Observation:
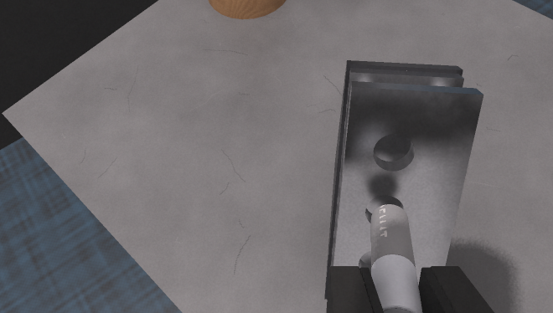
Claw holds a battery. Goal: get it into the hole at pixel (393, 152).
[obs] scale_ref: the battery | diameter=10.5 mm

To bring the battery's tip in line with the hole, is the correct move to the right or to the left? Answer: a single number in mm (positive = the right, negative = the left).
5.6
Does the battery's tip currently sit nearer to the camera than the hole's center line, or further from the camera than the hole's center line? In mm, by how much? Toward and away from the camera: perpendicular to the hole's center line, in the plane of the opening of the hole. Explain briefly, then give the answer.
Tip at (389,219), hole at (393,152)
Gap along the axis ≈ 10.9 mm
Pushed straight in, it lands at (386,202)
Its miss has a component of 46.6 px further from the camera
Scale that way ≈ 2.95 px/mm
Offset = 46.6 / 2.95 = 15.8 mm
Final answer: Further, 15.8 mm
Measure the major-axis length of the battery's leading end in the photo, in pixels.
36 px
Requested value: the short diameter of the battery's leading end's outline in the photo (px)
30 px
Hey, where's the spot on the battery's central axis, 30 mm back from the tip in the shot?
(394,283)
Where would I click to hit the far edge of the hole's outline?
(397,170)
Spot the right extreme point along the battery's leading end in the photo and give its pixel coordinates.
(406,216)
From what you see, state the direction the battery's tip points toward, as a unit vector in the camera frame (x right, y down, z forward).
[0.21, -0.39, 0.90]
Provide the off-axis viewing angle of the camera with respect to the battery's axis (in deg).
30°
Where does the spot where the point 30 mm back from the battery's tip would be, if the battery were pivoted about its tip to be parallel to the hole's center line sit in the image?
(401,284)
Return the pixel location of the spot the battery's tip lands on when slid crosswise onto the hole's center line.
(397,167)
